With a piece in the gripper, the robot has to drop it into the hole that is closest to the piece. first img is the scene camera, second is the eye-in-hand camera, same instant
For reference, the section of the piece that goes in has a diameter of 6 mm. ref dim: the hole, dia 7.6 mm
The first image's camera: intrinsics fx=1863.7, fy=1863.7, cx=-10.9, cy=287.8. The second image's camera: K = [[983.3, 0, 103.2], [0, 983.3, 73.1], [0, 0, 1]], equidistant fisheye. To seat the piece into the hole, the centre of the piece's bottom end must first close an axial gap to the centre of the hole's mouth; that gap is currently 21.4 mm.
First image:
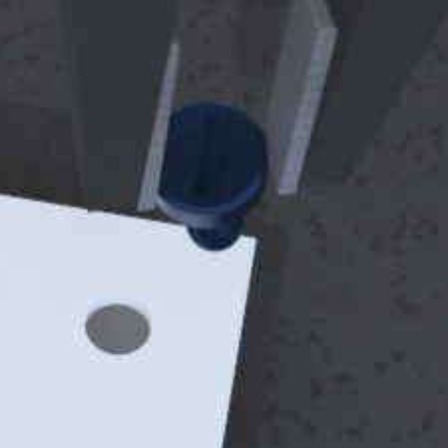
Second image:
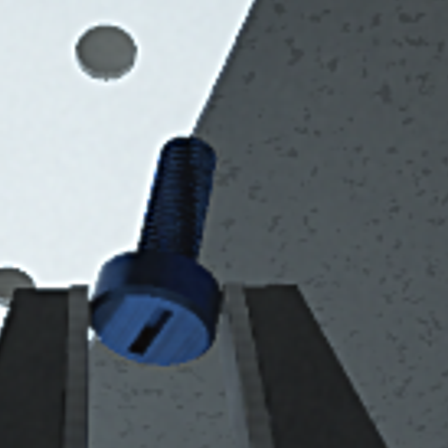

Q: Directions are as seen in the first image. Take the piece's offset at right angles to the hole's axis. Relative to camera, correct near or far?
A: Near
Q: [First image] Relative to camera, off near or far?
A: Far
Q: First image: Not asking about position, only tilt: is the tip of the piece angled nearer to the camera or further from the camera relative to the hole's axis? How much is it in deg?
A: 15° further
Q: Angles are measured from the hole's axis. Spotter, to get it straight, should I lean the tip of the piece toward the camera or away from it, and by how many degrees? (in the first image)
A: Toward the camera, 15°
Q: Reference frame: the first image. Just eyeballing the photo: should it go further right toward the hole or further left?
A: It should go further left.
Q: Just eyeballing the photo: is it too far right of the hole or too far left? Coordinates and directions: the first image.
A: It's too far right.
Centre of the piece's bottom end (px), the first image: (215, 225)
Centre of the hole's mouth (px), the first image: (118, 325)
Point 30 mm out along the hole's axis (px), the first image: (131, 183)
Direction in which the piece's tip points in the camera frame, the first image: [0.16, 0.26, 0.95]
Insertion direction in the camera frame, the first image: [0.02, 0.49, 0.87]
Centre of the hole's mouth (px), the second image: (106, 53)
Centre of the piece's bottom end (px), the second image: (188, 155)
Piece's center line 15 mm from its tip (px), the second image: (164, 267)
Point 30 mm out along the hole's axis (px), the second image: (95, 191)
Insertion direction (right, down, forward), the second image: [0.04, -0.45, 0.89]
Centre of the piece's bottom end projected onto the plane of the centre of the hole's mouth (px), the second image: (181, 62)
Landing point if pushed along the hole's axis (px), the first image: (198, 323)
